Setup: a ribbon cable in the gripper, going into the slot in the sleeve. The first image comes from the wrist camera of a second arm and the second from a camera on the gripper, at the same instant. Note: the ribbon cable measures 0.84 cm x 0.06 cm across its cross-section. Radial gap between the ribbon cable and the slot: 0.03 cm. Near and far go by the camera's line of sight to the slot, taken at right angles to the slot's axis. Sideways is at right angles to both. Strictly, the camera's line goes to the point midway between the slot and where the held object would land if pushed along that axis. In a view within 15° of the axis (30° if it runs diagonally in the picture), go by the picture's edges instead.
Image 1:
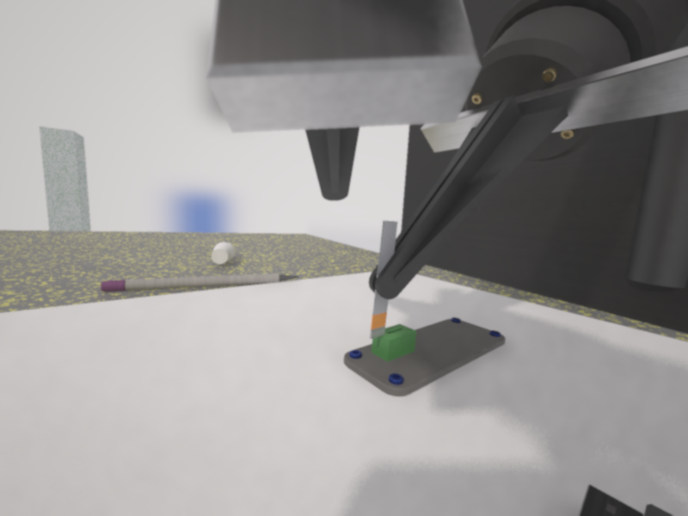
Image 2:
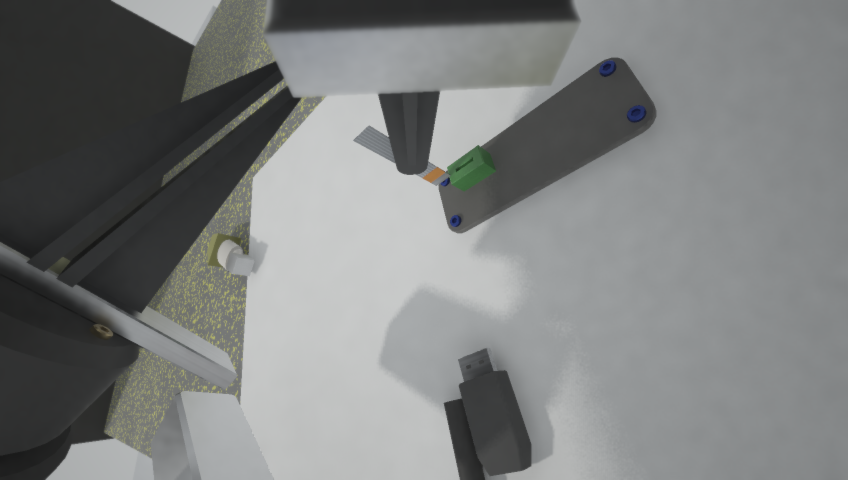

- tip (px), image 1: (377, 336)
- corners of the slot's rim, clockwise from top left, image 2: (455, 169), (472, 157), (472, 160), (456, 171)
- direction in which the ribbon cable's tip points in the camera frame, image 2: [0.64, 0.21, 0.74]
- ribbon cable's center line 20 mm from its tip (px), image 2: (413, 163)
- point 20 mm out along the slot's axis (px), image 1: (398, 286)

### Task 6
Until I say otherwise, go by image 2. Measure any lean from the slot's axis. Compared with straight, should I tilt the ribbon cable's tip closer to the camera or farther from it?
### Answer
Closer to the camera.

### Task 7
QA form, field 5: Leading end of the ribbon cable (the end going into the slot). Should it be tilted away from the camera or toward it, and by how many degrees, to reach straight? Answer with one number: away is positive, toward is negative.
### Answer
-2.3°
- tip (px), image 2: (443, 180)
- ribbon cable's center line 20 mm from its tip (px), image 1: (382, 289)
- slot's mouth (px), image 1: (394, 330)
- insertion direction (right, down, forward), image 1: [-0.05, 0.99, 0.15]
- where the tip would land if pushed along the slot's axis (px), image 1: (377, 337)

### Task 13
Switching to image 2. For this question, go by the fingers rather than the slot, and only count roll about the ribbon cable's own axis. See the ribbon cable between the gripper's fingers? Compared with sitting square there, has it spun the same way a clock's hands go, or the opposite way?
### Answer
It has spun the opposite way to a clock's hands, by 12.8°.
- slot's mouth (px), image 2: (464, 164)

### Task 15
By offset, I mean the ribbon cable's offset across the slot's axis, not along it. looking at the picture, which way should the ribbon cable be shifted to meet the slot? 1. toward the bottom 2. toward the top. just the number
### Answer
2

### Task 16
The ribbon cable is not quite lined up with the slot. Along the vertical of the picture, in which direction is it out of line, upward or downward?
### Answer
Downward
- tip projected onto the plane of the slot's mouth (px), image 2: (443, 180)
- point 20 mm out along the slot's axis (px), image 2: (433, 145)

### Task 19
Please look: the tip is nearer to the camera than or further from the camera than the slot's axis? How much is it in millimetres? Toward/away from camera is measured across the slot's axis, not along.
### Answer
further, 5.9 mm

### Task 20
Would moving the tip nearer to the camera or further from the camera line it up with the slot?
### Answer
nearer
